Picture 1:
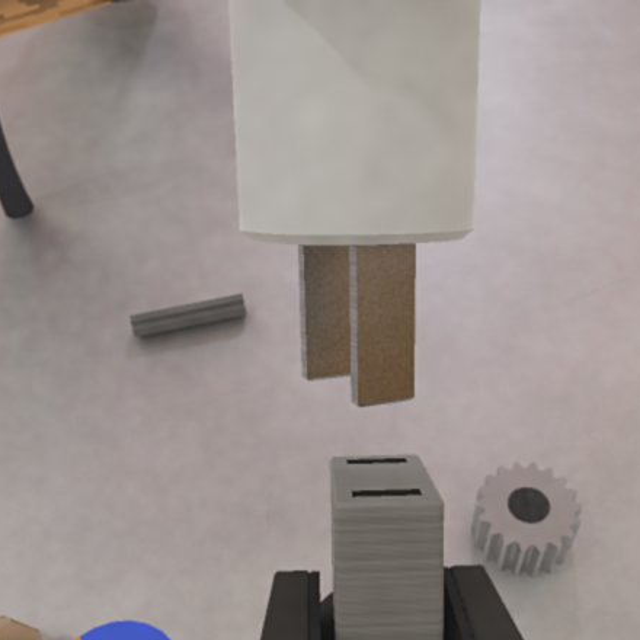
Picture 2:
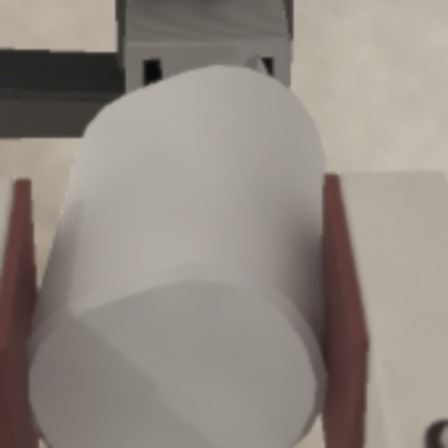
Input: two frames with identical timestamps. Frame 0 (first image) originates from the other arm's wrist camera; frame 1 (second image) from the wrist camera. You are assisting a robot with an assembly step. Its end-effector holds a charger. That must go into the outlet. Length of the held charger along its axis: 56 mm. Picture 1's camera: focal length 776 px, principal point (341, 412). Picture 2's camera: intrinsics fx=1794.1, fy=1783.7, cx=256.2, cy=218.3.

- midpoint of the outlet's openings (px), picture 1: (381, 475)
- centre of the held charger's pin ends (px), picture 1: (354, 389)
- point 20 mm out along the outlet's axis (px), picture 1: (379, 290)
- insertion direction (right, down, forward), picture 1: [0.02, 0.98, 0.19]
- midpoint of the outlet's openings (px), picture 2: (208, 86)
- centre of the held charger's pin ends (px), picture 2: (210, 99)
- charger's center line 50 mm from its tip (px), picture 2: (177, 347)
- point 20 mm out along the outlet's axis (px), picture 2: (212, 165)
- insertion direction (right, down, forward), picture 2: [-0.05, -0.48, 0.88]
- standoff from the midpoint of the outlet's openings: 9.6 mm
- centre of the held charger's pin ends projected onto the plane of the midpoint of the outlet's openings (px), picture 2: (208, 64)
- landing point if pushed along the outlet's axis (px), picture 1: (356, 476)
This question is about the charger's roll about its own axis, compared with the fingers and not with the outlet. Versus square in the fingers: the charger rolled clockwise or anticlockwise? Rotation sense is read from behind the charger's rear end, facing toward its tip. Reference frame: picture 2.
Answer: anticlockwise
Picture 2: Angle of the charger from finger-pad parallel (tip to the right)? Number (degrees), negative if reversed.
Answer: +5
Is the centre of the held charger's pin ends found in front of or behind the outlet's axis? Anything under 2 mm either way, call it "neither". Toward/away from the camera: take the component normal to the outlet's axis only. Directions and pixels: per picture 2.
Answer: in front
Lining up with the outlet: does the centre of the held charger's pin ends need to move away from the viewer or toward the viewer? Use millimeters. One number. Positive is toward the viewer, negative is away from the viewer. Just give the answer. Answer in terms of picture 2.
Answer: -2.7
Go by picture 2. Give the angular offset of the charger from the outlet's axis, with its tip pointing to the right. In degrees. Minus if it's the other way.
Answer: +5
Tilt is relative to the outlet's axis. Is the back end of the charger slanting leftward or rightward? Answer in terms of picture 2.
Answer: It slants leftward.
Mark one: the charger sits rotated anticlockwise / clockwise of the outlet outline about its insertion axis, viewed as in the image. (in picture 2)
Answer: anticlockwise
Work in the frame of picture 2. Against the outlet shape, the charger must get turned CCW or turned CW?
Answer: CW
